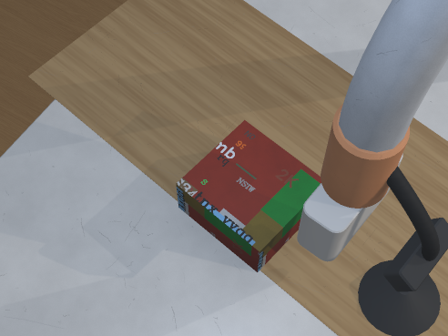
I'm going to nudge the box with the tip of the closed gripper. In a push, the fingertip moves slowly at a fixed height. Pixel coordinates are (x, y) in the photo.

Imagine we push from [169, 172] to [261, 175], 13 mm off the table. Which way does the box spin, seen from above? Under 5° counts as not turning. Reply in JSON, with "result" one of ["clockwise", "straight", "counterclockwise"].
{"result": "clockwise"}
